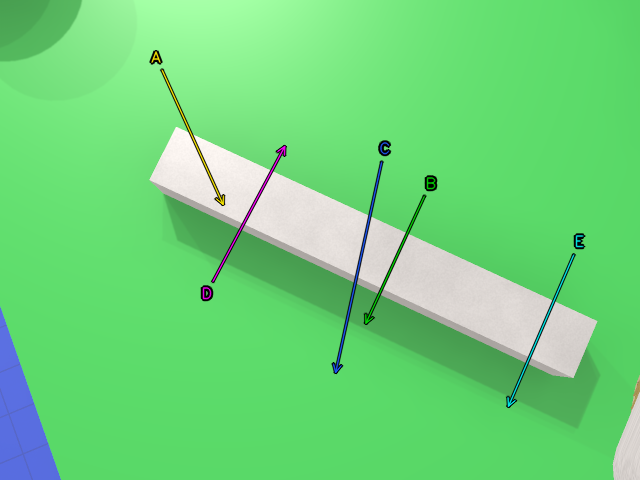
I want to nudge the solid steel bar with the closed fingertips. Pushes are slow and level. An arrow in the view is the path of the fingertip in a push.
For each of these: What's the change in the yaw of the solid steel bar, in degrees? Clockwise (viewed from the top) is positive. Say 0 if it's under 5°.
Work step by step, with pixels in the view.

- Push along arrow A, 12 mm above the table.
Center of mass: (368, 253)
Path: (162, 69) to (223, 204)
Looking along the push, its line passes 47 mm right of the center of mass.
Pushing on the right turns it counterclockwise.
Answer: -14
